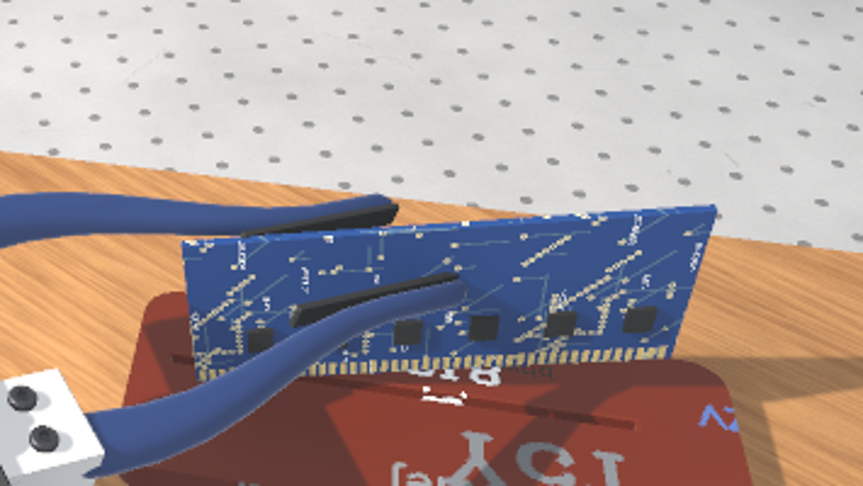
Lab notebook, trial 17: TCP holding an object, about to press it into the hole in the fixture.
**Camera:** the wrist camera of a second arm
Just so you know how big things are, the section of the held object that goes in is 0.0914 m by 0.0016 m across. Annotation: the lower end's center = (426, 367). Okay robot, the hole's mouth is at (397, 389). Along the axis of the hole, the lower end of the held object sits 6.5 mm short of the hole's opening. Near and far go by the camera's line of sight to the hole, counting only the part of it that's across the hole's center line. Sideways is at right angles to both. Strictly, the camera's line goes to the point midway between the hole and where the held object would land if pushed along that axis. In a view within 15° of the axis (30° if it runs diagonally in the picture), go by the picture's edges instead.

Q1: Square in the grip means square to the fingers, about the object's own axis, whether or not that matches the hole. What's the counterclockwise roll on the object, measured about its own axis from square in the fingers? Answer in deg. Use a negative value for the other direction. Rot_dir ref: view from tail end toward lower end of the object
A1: -27
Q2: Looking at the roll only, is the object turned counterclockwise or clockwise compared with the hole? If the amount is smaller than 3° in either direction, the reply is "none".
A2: Counterclockwise
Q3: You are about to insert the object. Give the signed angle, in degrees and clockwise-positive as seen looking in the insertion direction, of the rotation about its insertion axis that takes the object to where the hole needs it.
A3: +9°
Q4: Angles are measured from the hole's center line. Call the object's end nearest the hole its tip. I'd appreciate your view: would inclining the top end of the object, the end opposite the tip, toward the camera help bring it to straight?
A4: No
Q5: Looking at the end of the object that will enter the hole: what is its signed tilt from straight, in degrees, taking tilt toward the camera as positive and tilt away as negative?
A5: -10°
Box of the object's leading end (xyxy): [207, 352, 658, 381]
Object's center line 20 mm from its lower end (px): (432, 303)
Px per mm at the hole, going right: 5.1
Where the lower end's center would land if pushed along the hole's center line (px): (420, 390)
